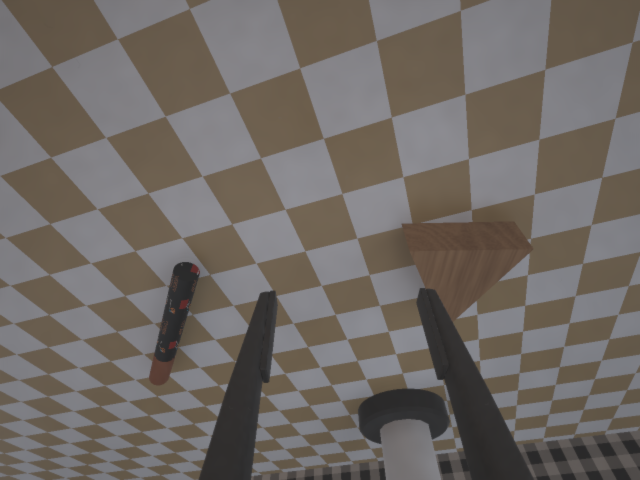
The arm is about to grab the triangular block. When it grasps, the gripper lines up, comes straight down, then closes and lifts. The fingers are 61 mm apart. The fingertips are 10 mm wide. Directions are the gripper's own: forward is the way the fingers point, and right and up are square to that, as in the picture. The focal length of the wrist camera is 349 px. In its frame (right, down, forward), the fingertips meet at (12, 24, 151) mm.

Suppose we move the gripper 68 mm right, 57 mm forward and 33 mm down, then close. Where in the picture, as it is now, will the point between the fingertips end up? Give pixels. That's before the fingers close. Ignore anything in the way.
(450, 258)

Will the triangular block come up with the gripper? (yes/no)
yes

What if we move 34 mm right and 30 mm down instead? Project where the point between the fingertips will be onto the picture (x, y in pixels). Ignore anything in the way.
(414, 335)

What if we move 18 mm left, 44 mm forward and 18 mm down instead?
(309, 257)

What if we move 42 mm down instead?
(344, 350)

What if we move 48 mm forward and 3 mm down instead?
(341, 232)

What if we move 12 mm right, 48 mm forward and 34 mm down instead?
(359, 272)

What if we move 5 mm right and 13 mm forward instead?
(356, 274)
